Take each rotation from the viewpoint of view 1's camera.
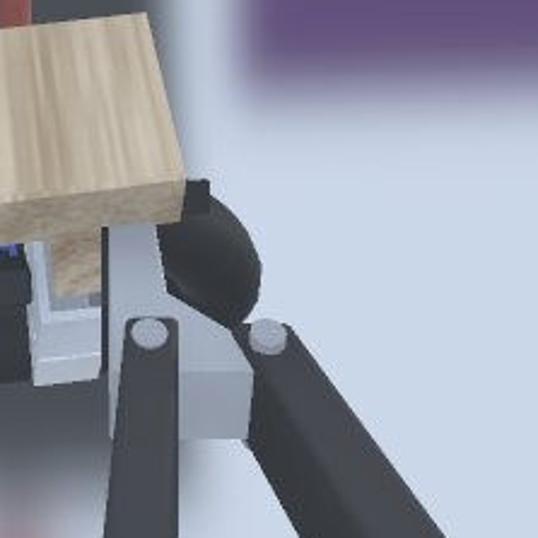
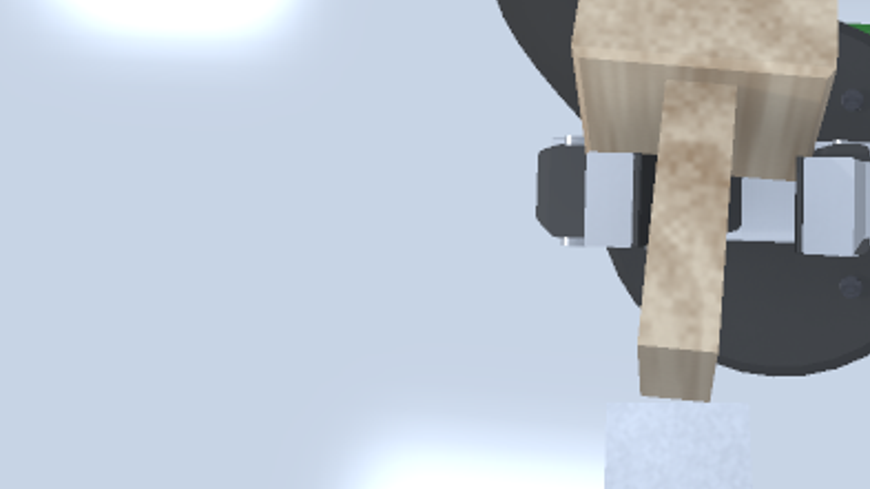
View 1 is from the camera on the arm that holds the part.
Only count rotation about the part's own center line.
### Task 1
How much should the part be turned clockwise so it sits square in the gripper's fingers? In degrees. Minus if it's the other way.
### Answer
8
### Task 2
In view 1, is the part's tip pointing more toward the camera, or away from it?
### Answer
Away
